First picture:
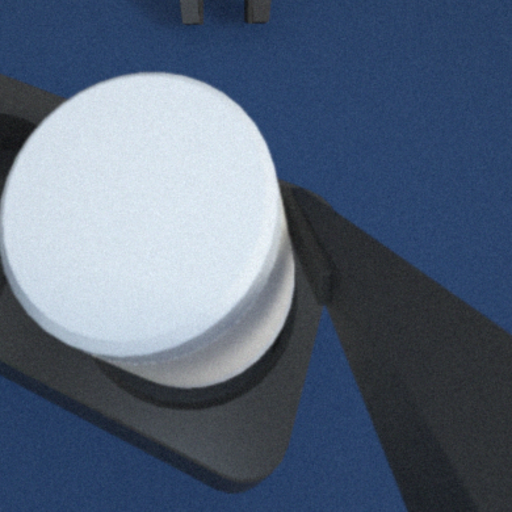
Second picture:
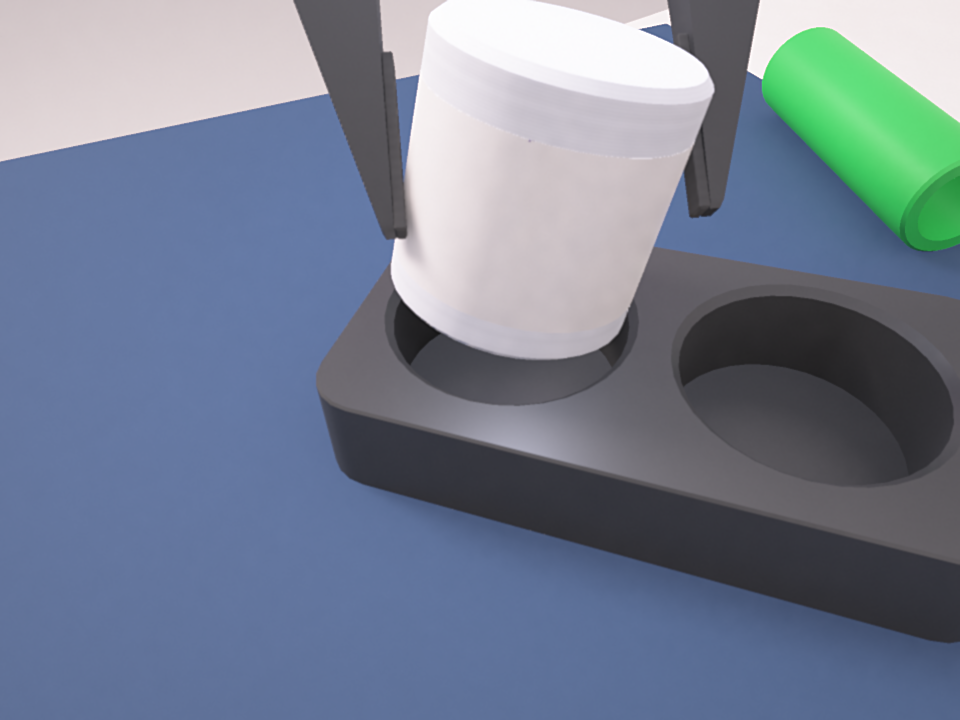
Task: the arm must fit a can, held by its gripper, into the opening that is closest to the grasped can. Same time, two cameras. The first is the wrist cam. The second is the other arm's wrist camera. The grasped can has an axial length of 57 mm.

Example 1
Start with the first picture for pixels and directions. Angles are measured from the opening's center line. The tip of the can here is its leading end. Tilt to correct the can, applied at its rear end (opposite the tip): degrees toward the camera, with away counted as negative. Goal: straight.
-8°
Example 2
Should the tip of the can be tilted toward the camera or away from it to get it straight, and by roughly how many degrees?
Toward the camera, 8°
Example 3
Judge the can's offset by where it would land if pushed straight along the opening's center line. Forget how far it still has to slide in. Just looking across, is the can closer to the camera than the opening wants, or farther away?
farther away
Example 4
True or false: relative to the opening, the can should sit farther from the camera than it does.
False
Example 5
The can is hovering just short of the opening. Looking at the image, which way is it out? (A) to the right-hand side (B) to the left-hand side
A
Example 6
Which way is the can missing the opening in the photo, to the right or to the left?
It's missing it to the right.
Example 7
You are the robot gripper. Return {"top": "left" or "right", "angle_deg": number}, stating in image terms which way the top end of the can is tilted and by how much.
{"top": "left", "angle_deg": 13}
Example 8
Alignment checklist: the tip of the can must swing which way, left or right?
left
